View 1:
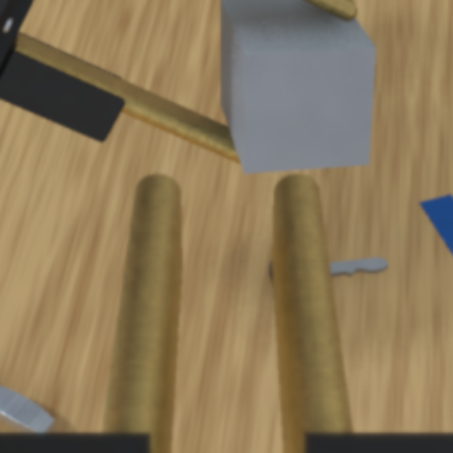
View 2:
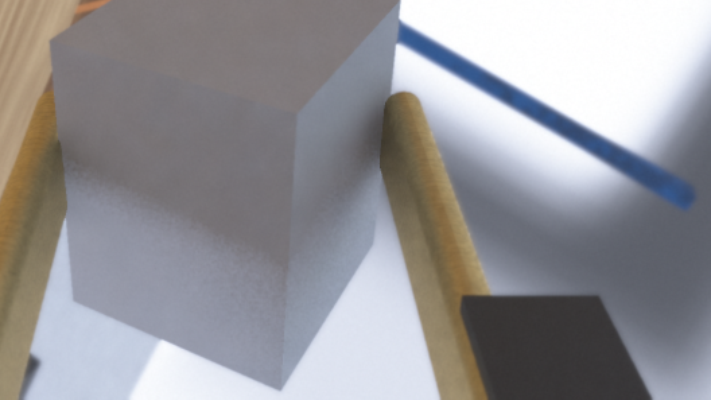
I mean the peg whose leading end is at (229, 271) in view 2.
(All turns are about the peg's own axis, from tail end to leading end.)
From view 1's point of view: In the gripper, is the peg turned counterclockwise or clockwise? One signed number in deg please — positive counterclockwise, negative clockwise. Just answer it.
28.7

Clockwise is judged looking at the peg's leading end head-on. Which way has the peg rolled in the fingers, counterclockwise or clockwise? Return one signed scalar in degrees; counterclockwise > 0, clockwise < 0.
28.7

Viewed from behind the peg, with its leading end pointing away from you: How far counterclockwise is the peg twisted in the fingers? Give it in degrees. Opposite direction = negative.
-28.7

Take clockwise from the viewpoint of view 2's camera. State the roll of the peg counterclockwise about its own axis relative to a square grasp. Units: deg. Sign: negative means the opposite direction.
-28.7
